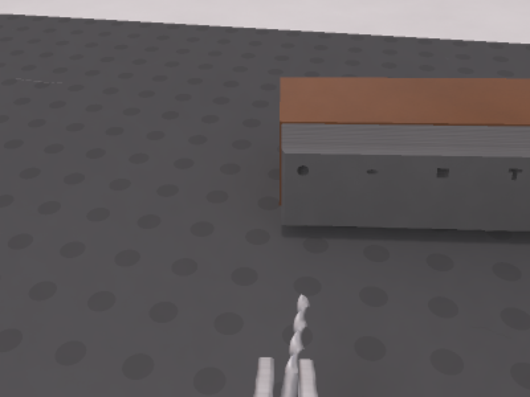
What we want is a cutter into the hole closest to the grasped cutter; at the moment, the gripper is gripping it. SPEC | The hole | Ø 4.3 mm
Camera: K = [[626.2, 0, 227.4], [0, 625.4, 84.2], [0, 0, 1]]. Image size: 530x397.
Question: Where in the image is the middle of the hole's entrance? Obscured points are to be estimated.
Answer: (302,170)
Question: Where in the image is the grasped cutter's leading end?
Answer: (304,299)
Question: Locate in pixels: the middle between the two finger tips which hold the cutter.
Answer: (286,375)
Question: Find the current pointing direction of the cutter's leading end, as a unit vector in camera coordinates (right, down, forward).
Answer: [0.21, -0.26, 0.94]
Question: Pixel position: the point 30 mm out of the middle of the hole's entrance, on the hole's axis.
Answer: (305,221)
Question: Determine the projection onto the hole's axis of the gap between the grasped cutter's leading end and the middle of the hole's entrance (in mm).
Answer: 63.6 mm
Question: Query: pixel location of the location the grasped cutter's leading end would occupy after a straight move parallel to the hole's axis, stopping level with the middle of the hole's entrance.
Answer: (299,171)
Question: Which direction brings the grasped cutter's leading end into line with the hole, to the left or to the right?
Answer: Right
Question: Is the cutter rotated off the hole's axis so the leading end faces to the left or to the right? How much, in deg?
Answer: Right, 7 degrees
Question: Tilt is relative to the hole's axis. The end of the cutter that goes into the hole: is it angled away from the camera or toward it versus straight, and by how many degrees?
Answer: Away from the camera, 10°
